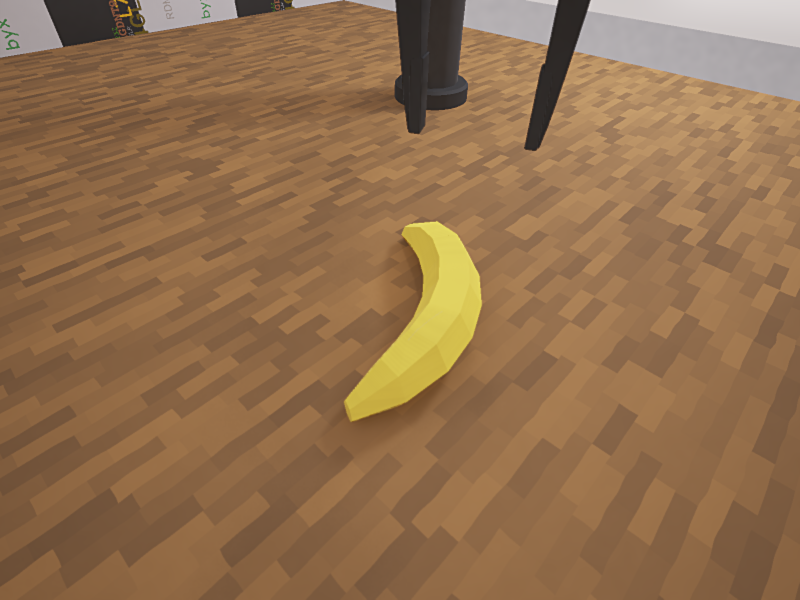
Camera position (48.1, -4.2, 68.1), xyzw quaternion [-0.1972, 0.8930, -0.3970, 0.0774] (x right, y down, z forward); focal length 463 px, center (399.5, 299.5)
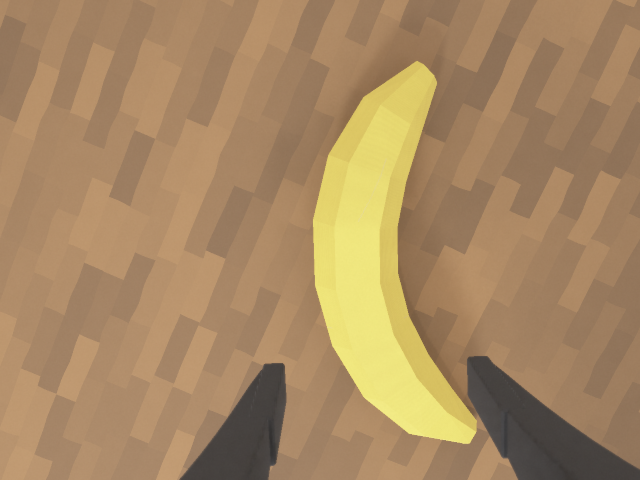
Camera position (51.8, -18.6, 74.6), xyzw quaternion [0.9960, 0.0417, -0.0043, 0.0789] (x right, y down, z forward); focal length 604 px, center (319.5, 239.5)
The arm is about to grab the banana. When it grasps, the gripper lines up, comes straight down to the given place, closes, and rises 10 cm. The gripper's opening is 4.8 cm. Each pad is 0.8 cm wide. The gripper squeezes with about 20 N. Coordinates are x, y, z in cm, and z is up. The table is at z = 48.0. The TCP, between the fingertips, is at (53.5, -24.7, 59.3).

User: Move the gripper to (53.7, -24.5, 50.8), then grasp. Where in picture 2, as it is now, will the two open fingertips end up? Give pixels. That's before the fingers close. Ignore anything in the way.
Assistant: (304, 297) and (423, 293)

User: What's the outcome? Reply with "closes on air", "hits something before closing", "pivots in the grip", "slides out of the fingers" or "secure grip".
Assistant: slides out of the fingers
